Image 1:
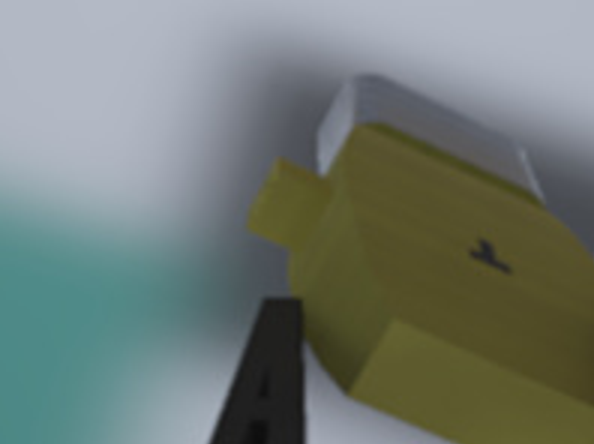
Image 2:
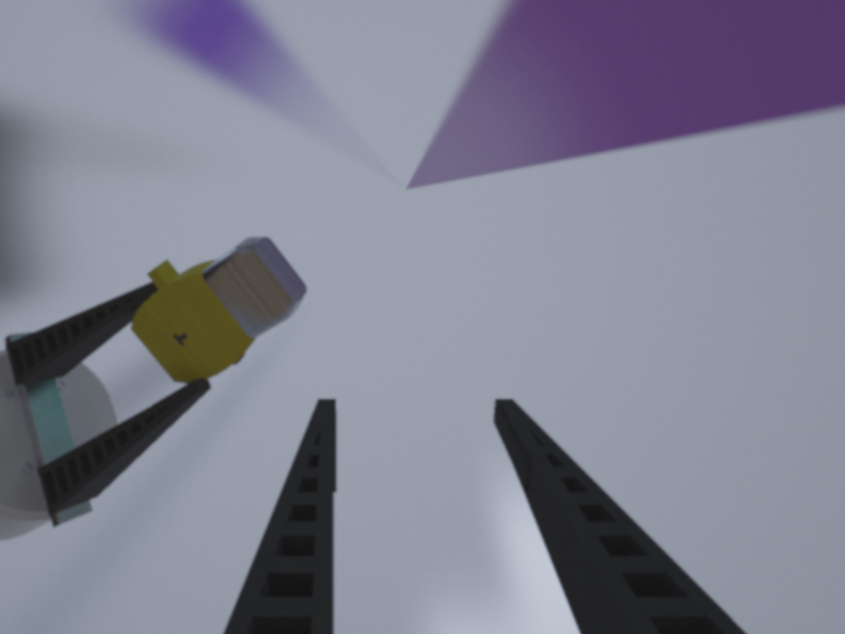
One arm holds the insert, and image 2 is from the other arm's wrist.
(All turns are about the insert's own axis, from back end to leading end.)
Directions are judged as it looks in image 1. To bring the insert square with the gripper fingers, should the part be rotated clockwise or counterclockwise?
Counterclockwise
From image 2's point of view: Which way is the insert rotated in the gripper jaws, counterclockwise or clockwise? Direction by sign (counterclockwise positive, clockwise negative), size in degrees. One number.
27
